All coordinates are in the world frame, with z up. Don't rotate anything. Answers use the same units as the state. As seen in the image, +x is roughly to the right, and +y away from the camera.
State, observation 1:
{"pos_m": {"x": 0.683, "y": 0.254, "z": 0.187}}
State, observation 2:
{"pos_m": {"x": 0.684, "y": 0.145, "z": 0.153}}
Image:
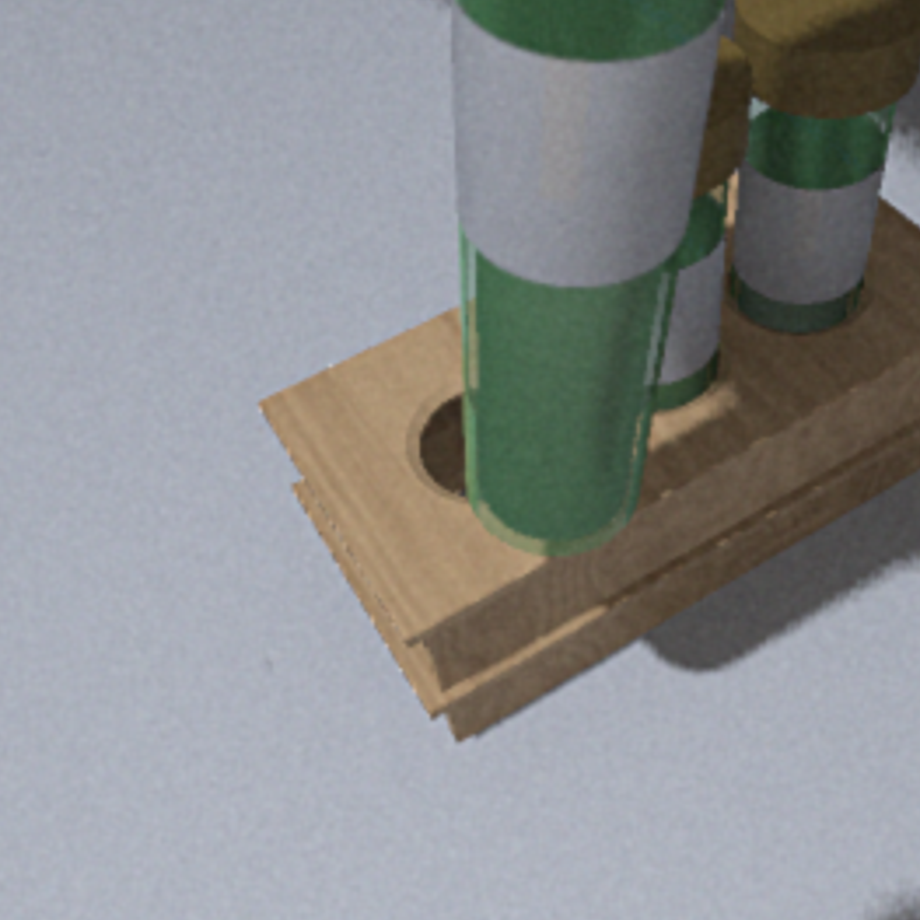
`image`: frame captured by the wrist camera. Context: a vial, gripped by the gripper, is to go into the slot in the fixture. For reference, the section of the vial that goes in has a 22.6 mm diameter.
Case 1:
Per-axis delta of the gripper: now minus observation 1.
{"x": 0.001, "y": -0.109, "z": -0.034}
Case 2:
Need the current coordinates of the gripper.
{"x": 0.684, "y": 0.145, "z": 0.153}
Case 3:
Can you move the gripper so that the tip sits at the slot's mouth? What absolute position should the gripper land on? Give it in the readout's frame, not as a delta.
{"x": 0.673, "y": 0.174, "z": 0.129}
